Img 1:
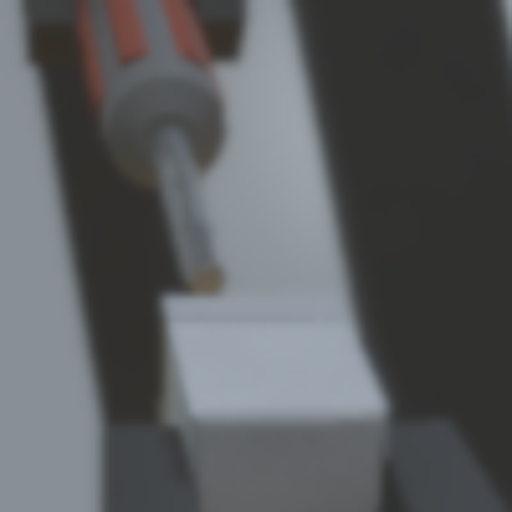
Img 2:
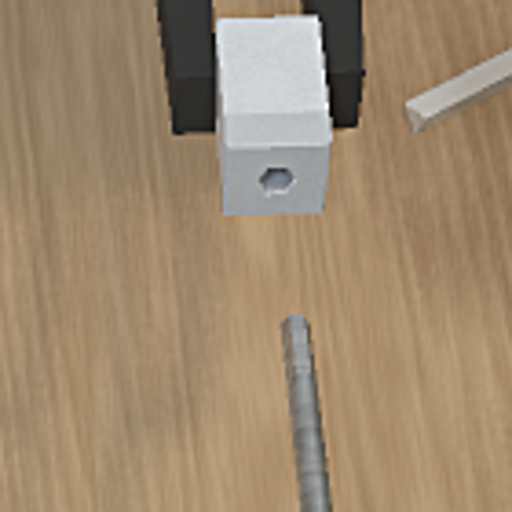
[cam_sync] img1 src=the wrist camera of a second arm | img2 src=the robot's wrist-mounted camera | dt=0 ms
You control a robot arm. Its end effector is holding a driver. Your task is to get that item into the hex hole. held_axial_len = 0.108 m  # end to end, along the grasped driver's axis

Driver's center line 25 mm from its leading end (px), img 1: (179, 180)
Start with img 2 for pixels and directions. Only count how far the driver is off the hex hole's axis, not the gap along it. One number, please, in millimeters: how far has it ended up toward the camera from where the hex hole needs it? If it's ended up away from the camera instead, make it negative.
-1.1 mm
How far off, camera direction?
1.1 mm too far from the camera.
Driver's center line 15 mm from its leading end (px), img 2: (305, 414)
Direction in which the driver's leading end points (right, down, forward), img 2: [-0.03, -0.85, 0.53]
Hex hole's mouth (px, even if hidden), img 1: (247, 370)
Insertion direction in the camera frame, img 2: [-0.02, -0.88, 0.47]
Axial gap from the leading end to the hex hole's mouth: 23.1 mm
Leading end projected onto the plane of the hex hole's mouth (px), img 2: (282, 186)
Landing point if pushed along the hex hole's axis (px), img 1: (237, 382)
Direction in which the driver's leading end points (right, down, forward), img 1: [0.01, 0.35, -0.94]
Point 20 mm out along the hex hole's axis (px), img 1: (220, 283)
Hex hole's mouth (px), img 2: (276, 181)
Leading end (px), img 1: (207, 282)
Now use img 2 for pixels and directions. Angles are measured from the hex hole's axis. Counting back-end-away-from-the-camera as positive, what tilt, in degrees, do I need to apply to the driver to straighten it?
3.4 degrees
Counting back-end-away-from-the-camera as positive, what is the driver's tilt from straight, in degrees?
-3.4 degrees
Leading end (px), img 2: (294, 323)
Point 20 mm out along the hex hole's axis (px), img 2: (287, 298)
